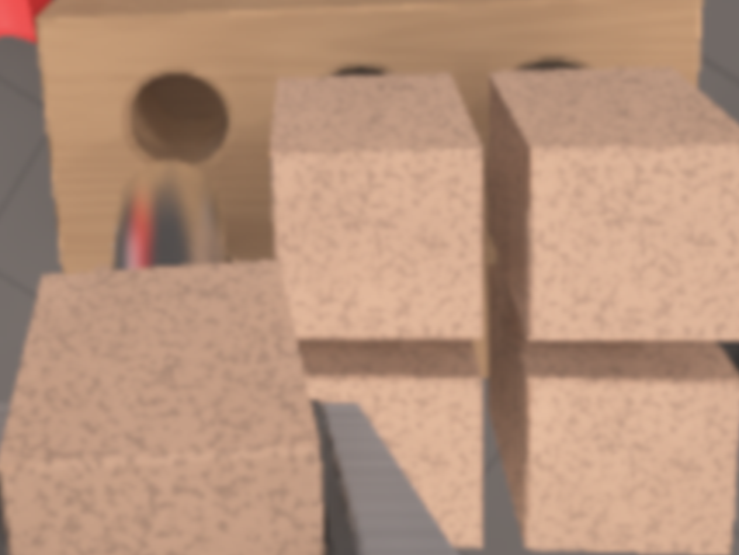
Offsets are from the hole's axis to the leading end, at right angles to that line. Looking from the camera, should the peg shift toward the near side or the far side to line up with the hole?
Near side
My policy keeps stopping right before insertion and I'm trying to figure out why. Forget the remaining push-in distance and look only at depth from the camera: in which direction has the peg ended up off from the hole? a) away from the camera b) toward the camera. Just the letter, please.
a
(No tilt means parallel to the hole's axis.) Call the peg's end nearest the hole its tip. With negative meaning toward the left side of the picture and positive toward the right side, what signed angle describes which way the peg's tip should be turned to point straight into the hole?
+7.1°
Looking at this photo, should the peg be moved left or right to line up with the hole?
It should be moved left.
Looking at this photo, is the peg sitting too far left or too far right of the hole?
It's sitting too far right.
